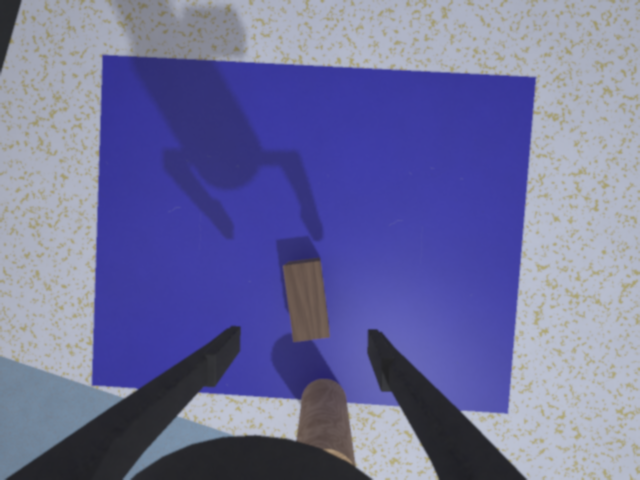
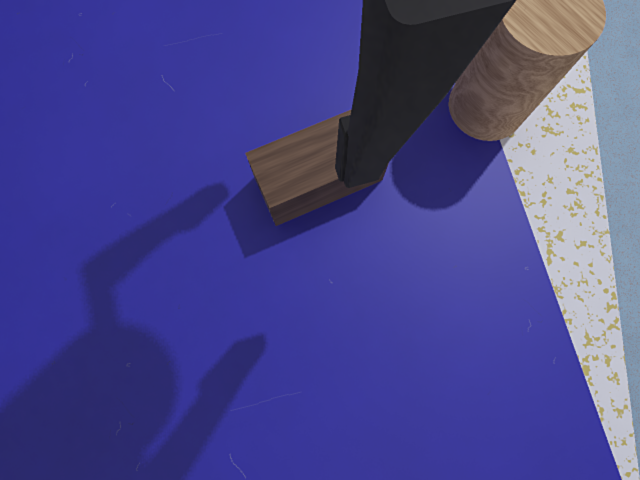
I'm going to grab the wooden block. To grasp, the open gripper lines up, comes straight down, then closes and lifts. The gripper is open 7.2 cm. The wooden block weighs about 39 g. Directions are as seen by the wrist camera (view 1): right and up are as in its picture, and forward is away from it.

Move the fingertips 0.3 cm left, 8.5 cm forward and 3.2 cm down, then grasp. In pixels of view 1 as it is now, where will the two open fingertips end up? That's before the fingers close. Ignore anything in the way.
(267, 336) and (345, 338)

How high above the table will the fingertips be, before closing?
1.2 cm

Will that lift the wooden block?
No.

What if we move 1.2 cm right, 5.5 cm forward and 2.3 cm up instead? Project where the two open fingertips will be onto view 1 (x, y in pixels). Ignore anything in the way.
(277, 281) and (368, 283)

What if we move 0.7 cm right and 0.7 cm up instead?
(253, 326) and (379, 329)

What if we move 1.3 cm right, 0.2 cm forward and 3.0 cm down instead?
(263, 388) and (388, 391)

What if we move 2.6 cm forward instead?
(253, 323) and (359, 325)

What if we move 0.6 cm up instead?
(240, 327) and (367, 330)

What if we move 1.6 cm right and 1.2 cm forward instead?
(272, 331) and (388, 334)

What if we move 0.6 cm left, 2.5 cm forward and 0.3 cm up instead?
(243, 319) and (350, 322)

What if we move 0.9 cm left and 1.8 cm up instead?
(224, 307) and (350, 309)
